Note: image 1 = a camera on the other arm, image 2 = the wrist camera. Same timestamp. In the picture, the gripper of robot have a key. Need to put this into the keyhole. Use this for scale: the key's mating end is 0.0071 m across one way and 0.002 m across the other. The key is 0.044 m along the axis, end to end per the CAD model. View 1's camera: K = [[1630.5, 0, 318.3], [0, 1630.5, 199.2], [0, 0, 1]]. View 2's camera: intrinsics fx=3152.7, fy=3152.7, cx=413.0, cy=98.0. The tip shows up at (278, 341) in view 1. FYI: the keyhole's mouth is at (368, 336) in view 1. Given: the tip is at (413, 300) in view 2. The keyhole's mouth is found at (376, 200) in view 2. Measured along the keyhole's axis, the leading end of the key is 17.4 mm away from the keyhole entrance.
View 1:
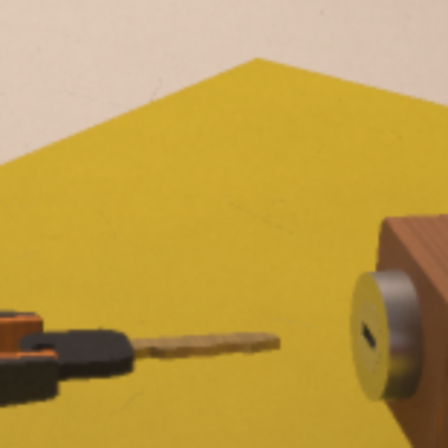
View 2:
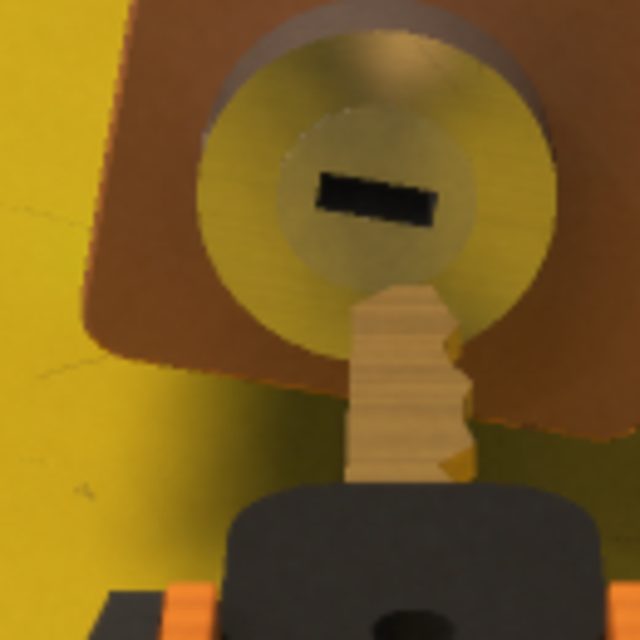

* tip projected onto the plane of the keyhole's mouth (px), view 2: (413, 187)
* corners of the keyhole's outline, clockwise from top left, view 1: (363, 320), (375, 340), (374, 353), (362, 333)
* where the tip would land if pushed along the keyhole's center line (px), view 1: (373, 335)
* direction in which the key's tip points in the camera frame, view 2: [0.00, -0.35, 0.94]
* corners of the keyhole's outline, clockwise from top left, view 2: (321, 171), (439, 191), (431, 228), (314, 208)
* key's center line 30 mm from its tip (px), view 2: (413, 547)
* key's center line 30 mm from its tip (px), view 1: (107, 352)
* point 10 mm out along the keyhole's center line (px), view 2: (374, 263)
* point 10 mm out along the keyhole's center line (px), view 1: (315, 340)
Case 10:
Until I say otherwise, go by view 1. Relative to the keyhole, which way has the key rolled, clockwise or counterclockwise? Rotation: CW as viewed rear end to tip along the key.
counterclockwise
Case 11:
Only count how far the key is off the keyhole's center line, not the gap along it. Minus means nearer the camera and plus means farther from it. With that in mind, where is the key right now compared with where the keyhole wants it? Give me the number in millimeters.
-2.5 mm
